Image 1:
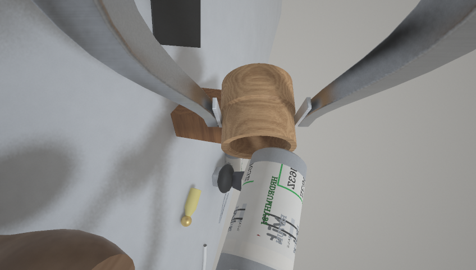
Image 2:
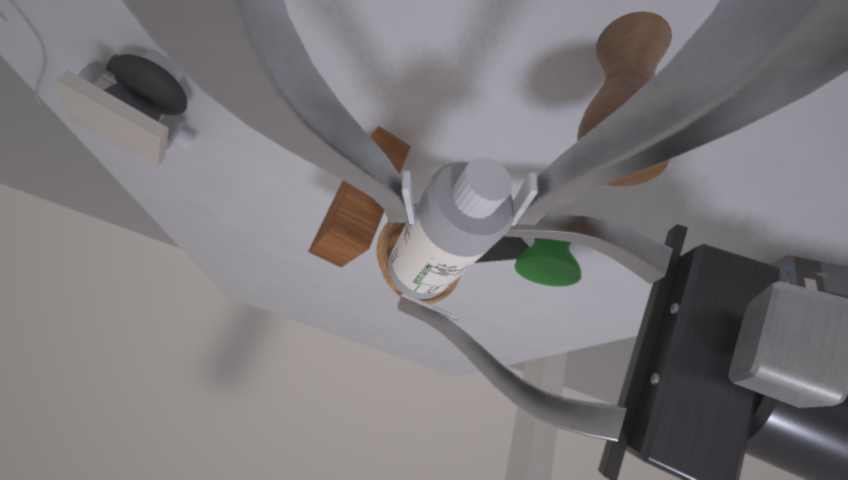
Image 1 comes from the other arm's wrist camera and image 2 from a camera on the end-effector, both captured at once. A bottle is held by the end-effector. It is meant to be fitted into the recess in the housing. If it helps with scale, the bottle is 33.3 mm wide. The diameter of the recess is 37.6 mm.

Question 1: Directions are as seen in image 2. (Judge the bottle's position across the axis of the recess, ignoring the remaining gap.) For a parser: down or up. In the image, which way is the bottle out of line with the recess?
down
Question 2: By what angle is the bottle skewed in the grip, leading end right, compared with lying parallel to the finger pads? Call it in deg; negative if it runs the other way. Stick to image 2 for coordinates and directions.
-18
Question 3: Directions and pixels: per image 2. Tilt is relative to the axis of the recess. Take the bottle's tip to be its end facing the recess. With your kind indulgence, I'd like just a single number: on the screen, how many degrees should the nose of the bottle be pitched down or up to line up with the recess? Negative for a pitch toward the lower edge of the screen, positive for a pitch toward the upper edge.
+10°
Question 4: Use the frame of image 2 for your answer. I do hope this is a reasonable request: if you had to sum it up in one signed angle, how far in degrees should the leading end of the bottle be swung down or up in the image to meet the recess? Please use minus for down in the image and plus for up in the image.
+10°
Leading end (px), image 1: x=278, y=161
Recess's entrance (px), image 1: x=258, y=148
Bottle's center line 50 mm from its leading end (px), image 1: x=258, y=249
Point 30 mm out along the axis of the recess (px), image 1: x=259, y=195
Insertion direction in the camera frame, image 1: [0.01, -0.92, 0.40]
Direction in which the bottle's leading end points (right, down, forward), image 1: [0.30, -0.77, 0.56]
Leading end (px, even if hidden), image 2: x=419, y=268
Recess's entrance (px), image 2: x=420, y=248
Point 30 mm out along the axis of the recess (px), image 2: x=418, y=233
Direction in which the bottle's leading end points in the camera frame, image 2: [-0.28, 0.41, 0.87]
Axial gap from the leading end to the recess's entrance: 10.3 mm
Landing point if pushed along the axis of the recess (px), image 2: x=420, y=272
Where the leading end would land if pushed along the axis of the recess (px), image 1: x=277, y=145
